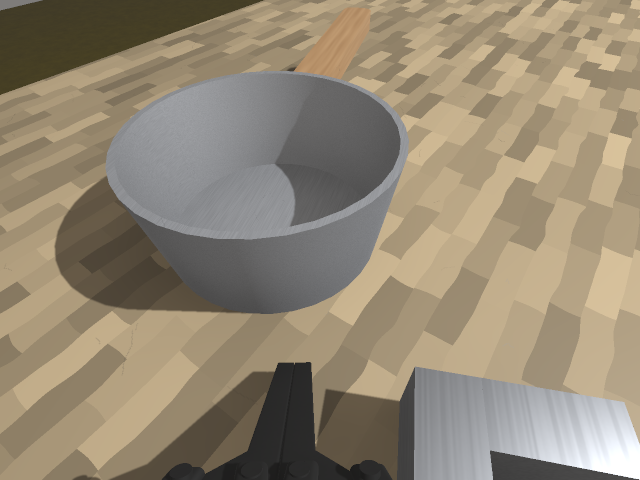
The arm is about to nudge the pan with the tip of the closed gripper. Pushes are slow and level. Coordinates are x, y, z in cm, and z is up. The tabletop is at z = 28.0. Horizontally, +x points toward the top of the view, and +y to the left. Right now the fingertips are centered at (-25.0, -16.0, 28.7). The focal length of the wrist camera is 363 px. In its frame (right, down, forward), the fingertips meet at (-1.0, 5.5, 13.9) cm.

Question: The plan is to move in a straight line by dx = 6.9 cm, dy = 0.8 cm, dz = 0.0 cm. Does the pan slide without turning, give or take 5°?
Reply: Yes.
